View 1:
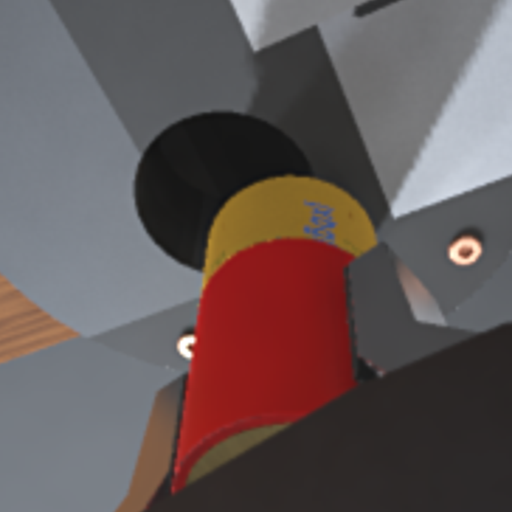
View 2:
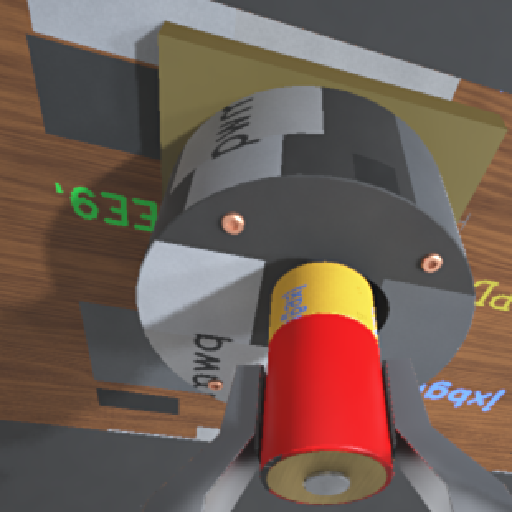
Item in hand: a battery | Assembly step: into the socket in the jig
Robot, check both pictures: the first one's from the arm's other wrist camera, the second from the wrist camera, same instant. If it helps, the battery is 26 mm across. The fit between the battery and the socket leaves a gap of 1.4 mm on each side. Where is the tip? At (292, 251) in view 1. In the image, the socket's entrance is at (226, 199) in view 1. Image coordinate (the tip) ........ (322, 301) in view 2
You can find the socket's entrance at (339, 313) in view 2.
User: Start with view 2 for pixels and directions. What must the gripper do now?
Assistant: Shift the battery 4.5 mm right and 10.9 mm away from the camera. Then guide it straight in.
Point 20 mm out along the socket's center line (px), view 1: (217, 270)
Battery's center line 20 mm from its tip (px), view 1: (292, 330)
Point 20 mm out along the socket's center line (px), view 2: (342, 368)
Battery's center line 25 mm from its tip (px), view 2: (324, 378)
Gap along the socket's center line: 6.4 mm
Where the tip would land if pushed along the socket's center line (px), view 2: (321, 284)
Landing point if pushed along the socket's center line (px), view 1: (292, 230)

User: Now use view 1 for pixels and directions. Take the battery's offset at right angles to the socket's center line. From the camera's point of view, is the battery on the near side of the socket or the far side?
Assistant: The far side.

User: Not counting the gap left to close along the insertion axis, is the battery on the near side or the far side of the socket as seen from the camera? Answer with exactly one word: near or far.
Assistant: far
